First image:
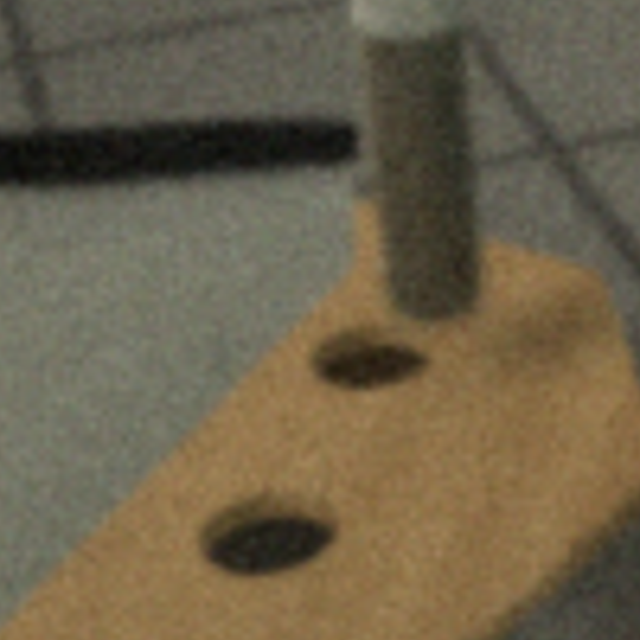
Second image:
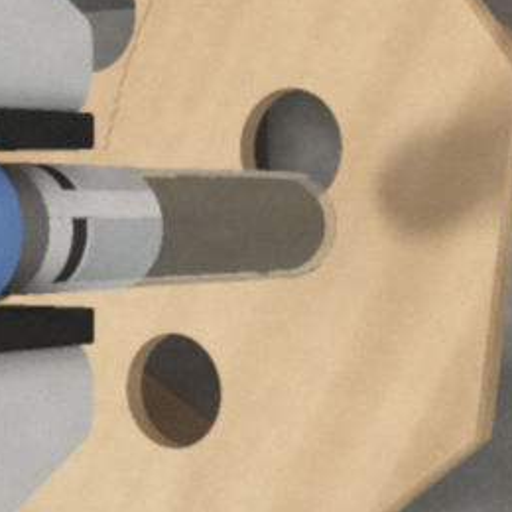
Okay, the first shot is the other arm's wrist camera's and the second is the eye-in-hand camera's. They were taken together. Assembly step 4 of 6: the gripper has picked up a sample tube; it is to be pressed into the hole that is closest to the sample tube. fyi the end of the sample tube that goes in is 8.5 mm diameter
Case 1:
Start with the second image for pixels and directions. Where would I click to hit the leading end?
[295, 224]

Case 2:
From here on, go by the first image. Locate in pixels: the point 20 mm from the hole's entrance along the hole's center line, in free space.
[344, 134]

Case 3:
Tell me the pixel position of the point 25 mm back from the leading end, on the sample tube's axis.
[411, 14]

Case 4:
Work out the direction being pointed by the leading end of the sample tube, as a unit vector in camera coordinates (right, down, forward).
[0.04, 0.91, 0.41]

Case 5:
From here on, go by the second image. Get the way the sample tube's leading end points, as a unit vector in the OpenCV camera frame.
[0.49, -0.01, 0.87]

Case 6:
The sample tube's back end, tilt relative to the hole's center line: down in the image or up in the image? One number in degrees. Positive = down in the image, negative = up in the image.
0

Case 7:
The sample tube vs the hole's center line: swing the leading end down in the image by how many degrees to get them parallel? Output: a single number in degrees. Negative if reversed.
0

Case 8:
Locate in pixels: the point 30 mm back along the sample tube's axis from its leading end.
[66, 228]

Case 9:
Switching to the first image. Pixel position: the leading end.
[437, 309]

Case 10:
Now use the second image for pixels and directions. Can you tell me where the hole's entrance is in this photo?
[290, 148]

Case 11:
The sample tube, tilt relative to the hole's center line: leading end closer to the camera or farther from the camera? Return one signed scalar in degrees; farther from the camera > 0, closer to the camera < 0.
+1

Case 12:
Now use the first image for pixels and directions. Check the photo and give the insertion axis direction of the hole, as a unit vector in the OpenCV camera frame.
[0.06, 0.91, 0.42]

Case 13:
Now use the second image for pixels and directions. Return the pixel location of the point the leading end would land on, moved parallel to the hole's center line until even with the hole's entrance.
[337, 224]

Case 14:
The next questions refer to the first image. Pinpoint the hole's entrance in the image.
[371, 355]

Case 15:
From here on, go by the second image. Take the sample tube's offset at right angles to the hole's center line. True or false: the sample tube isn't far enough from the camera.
True

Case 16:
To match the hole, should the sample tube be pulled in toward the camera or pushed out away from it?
Pushed out

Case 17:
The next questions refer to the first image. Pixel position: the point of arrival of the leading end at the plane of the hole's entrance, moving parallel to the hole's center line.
[444, 382]

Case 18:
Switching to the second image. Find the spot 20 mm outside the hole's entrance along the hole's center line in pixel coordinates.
[149, 142]

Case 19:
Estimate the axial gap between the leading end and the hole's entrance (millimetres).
7 mm
